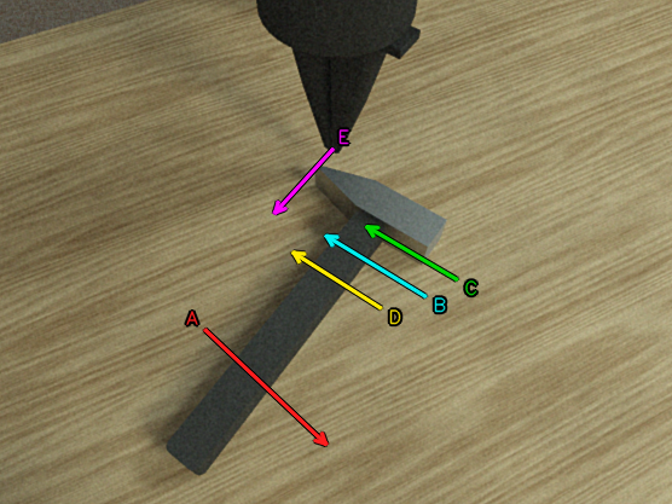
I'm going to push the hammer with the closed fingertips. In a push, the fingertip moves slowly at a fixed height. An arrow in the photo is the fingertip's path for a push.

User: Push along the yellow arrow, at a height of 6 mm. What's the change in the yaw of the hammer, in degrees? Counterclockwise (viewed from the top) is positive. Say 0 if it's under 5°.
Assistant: -42
